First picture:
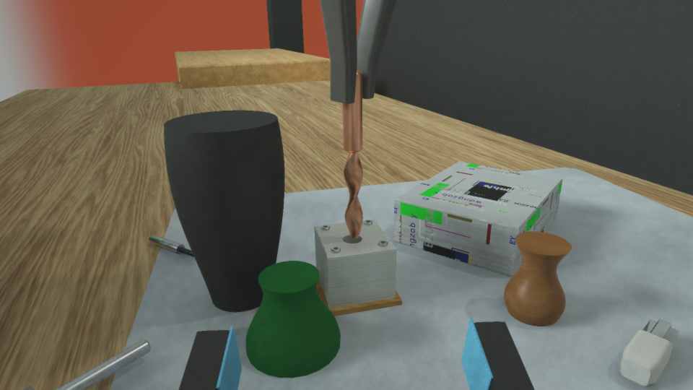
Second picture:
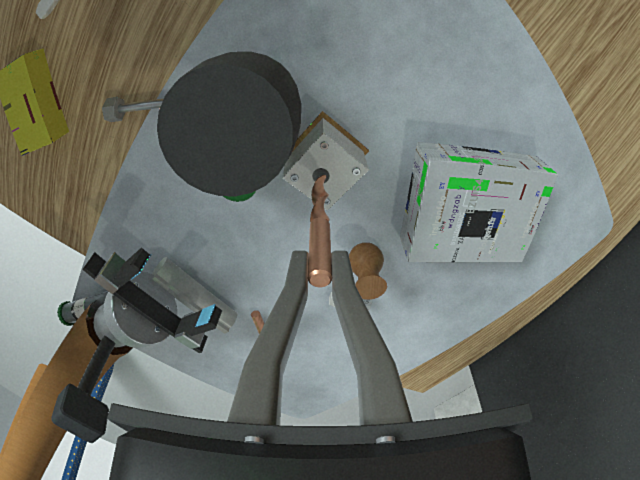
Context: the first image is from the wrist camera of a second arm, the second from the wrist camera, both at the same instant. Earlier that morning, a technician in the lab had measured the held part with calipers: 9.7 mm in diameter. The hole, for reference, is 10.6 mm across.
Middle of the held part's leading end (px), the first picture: (354,234)
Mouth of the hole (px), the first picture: (352,239)
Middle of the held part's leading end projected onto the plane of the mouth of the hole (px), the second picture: (320,178)
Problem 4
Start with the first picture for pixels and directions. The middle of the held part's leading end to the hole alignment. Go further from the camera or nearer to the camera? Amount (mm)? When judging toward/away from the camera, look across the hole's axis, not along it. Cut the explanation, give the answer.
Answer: 1.4 mm further
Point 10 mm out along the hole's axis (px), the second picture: (321,183)
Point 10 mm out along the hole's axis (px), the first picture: (352,222)
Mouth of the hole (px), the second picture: (320,176)
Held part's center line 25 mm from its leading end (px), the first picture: (353,190)
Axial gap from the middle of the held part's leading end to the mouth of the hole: 3.2 mm
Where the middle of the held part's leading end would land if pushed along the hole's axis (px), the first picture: (354,240)
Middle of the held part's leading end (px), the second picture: (320,180)
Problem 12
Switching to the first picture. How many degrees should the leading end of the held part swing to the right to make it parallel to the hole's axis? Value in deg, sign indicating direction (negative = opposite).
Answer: 0
